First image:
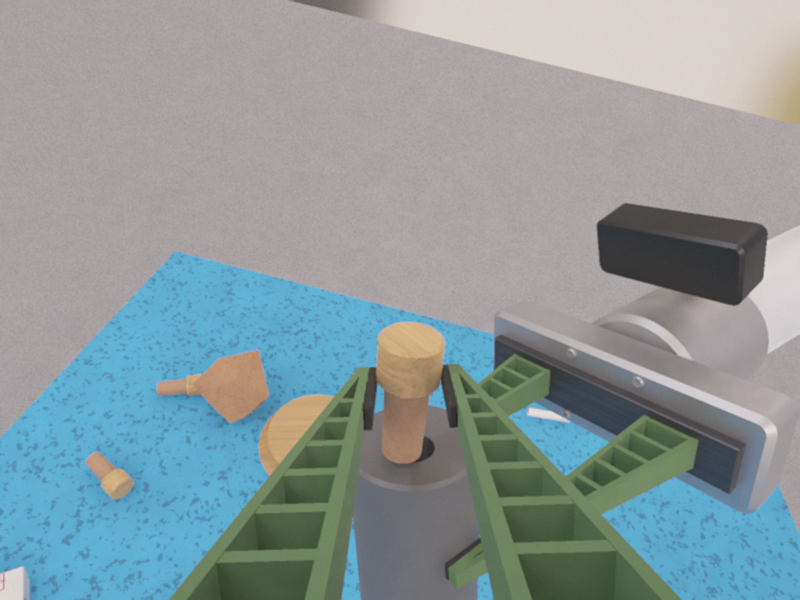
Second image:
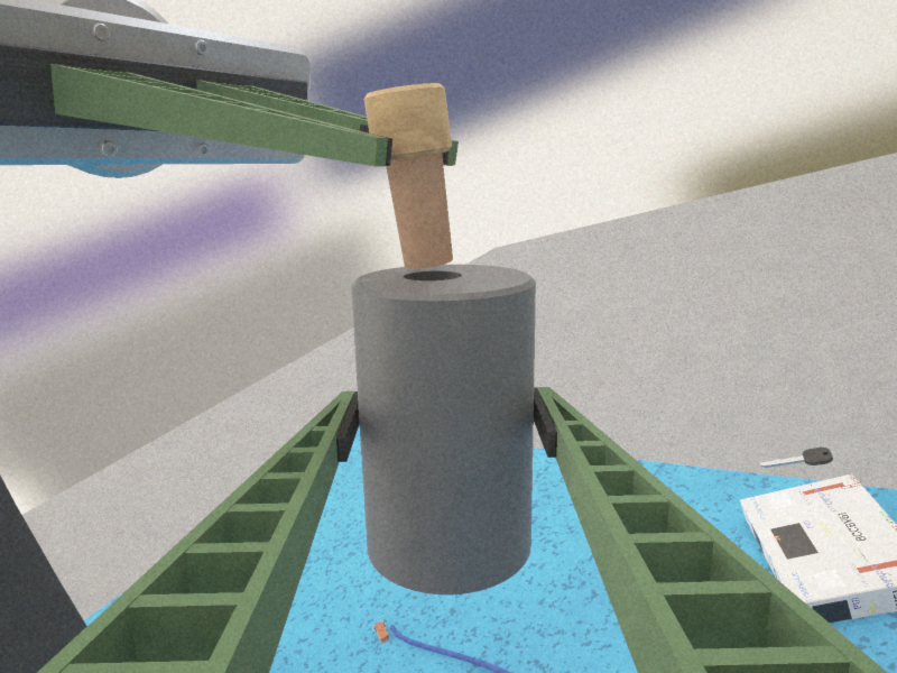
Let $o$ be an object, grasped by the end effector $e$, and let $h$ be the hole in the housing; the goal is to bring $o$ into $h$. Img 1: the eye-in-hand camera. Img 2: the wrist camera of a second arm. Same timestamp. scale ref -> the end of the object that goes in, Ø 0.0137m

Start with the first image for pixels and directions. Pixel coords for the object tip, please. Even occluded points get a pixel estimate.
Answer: (401, 449)
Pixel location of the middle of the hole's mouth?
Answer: (412, 447)
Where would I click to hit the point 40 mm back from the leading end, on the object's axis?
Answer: (411, 341)
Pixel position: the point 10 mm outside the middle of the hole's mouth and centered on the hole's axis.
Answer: (411, 422)
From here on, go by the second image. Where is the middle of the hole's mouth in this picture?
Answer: (432, 275)
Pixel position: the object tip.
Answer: (428, 262)
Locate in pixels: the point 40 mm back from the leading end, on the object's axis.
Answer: (404, 95)
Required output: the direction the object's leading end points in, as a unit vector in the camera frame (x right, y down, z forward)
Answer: [0.13, 0.94, 0.30]
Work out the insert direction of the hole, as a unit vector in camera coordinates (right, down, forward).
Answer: [0.02, 0.97, 0.26]
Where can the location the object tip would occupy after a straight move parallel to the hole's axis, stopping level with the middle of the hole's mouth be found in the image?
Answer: (429, 272)
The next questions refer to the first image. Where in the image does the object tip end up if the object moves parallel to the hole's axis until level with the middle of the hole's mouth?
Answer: (401, 455)
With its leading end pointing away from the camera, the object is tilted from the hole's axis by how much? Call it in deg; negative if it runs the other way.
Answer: 4
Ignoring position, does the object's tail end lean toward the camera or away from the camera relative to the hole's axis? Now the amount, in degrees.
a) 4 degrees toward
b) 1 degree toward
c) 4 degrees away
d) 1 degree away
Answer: a
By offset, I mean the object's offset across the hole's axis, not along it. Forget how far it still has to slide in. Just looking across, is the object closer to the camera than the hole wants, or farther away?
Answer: closer
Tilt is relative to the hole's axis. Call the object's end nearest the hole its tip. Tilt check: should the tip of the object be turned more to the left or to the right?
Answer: right
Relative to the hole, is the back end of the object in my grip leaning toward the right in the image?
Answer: Yes
